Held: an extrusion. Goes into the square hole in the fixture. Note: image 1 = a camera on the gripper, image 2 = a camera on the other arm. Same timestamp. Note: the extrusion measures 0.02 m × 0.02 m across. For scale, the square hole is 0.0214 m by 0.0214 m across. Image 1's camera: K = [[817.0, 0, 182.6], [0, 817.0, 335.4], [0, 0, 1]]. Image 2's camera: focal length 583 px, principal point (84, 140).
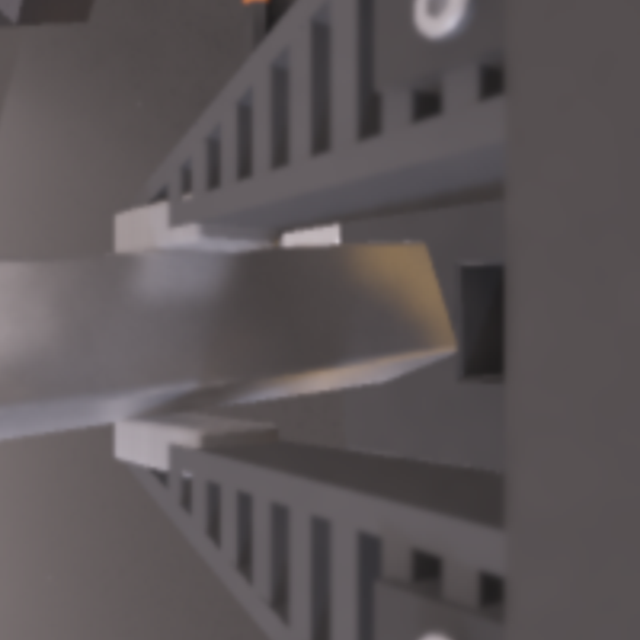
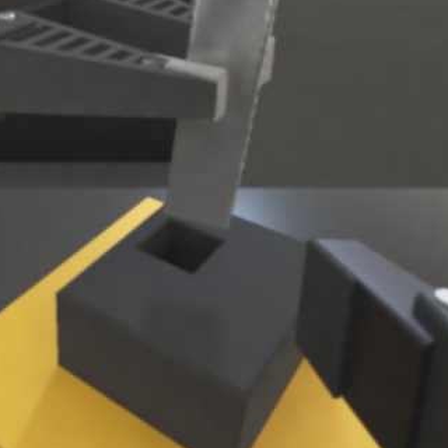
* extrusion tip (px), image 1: (400, 313)
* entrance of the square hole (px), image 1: (506, 320)
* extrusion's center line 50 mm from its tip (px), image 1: (143, 339)
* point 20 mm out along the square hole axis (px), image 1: (428, 323)
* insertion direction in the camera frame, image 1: [0.86, -0.03, 0.51]
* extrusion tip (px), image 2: (200, 205)
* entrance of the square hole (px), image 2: (180, 243)
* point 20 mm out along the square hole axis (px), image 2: (185, 194)
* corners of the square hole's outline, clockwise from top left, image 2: (137, 246), (169, 218), (223, 240), (192, 272)
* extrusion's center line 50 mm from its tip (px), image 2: (227, 55)
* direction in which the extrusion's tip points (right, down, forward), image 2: [-0.06, 0.89, 0.44]
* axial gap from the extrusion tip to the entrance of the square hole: 0.019 m
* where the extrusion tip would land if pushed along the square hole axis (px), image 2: (195, 254)
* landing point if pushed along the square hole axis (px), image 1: (475, 311)

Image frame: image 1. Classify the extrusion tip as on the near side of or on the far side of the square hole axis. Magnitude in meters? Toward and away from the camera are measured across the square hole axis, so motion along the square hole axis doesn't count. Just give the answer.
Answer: far side, 0.007 m

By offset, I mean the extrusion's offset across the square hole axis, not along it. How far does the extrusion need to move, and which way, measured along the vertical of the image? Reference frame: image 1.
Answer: 2 mm toward the bottom

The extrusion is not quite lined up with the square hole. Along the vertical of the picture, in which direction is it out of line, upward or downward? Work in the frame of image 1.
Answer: Upward

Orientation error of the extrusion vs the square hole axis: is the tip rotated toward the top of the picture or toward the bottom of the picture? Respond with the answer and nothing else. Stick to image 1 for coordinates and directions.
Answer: up

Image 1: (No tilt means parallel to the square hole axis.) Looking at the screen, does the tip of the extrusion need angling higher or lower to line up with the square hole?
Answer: Lower

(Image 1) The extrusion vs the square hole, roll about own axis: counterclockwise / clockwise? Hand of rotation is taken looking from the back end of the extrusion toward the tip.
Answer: counterclockwise

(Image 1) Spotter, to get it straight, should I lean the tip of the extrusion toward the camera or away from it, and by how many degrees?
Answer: Away from the camera, 2.2°

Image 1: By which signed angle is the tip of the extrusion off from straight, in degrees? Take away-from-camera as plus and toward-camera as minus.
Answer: -2.2°

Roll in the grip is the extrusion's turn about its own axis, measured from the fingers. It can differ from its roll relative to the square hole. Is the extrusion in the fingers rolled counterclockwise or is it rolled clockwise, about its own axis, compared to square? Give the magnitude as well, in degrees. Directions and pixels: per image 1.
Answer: counterclockwise, 17.9°

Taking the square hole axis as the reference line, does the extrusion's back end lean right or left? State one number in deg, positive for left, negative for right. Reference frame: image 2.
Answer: -3.3

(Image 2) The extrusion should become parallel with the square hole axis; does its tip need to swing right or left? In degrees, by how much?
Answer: right, 3.3°
